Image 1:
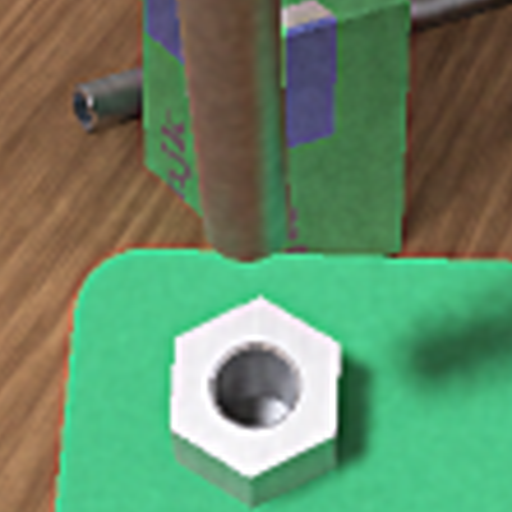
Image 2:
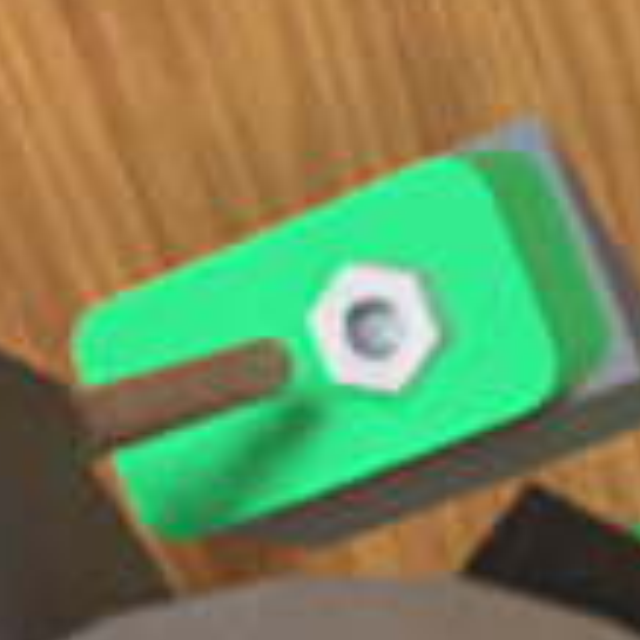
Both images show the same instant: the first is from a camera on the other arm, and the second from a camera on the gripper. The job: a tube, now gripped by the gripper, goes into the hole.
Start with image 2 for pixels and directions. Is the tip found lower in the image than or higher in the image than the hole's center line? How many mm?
1 mm lower
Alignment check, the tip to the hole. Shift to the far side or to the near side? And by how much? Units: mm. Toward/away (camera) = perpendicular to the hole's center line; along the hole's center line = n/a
0 mm
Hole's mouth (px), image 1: [255, 385]
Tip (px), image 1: [247, 222]
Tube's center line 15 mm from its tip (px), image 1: [239, 130]
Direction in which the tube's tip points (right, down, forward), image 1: [0.00, 0.47, 0.88]
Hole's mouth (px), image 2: [371, 328]
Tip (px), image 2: [265, 367]
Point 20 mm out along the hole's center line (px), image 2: [309, 348]
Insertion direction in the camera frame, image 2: [0.50, 0.00, 0.87]
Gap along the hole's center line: 32 mm
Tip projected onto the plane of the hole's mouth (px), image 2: [369, 333]
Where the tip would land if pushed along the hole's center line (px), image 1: [260, 380]
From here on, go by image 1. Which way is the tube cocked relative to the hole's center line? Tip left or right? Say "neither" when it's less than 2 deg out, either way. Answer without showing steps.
neither
